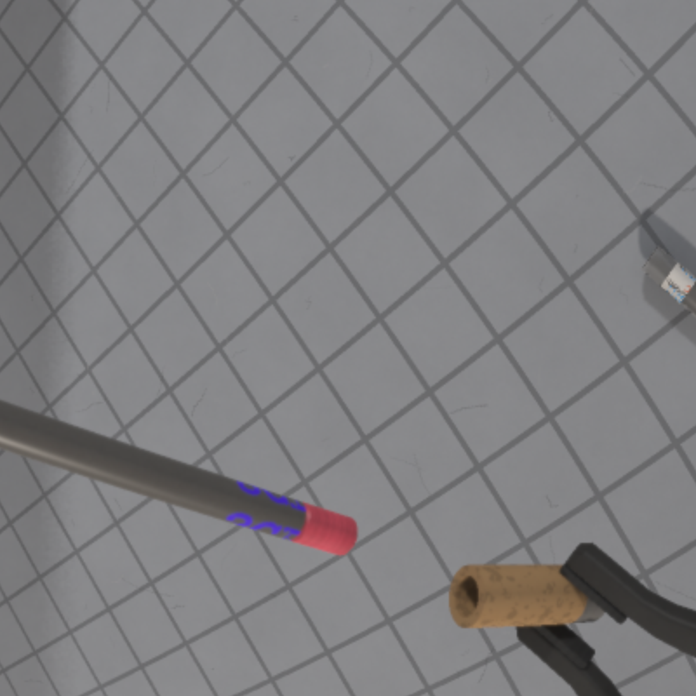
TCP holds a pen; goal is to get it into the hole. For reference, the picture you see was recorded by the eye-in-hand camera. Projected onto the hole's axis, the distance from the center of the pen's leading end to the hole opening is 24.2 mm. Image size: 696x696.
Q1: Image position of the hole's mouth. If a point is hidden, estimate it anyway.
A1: [466, 596]
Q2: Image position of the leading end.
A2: [348, 537]
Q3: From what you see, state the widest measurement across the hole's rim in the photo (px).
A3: 42 px
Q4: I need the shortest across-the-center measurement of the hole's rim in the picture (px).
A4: 24 px
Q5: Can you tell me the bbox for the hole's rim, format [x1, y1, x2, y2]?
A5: [454, 575, 478, 617]
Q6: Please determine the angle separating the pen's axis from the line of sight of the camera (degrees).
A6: 53.3°
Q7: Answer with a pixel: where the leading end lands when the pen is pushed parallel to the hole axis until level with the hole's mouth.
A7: [452, 540]
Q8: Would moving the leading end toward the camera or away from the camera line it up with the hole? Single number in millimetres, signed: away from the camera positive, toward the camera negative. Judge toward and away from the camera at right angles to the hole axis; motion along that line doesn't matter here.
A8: -6
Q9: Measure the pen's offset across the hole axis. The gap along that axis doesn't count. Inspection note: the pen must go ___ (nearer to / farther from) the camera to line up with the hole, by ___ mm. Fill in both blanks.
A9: Nearer to, 6 mm
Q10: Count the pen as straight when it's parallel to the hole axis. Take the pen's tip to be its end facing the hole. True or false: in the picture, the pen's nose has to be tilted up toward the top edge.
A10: True
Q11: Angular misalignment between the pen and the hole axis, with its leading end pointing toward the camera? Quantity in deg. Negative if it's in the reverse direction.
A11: -9.4
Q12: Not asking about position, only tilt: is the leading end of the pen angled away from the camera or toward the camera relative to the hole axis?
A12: away
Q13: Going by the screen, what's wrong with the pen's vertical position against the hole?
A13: It's high
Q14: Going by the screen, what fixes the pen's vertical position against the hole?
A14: Bring it lower
